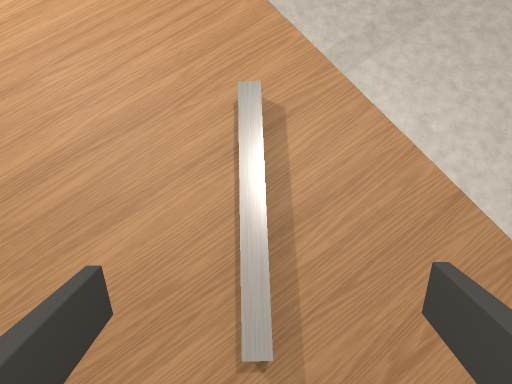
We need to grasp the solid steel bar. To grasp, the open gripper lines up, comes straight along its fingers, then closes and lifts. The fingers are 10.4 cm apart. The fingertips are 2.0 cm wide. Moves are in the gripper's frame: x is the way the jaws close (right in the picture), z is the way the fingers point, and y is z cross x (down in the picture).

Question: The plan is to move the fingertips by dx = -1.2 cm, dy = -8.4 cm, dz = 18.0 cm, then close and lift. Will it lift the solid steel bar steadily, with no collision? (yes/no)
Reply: no

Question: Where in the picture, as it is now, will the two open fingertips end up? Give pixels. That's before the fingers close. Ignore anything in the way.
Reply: (189, 76) and (306, 72)
